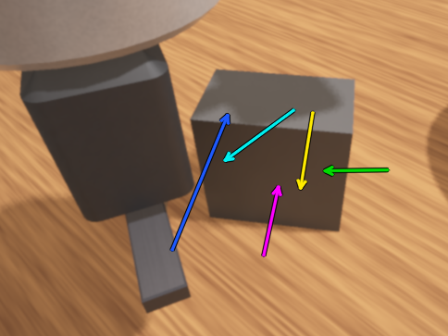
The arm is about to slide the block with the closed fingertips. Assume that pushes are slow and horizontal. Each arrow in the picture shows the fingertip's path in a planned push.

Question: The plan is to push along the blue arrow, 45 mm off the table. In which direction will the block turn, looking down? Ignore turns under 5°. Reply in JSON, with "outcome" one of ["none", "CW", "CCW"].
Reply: {"outcome": "CW"}
